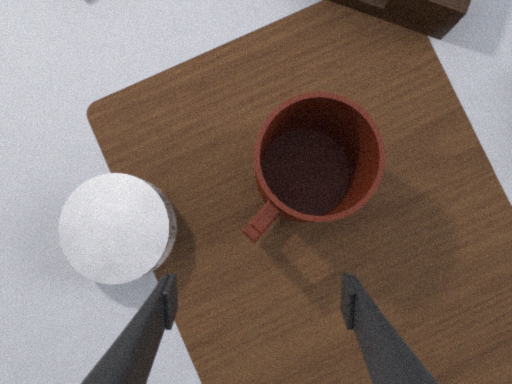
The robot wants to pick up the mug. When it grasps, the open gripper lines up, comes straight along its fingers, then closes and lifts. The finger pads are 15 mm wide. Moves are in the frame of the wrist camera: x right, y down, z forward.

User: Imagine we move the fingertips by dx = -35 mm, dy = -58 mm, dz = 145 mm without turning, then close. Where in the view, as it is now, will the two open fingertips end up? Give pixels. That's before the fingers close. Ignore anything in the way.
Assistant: (162, 160) and (249, 160)

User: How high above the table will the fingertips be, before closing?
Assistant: 73 mm

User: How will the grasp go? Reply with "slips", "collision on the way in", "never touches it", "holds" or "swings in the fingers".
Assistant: collision on the way in
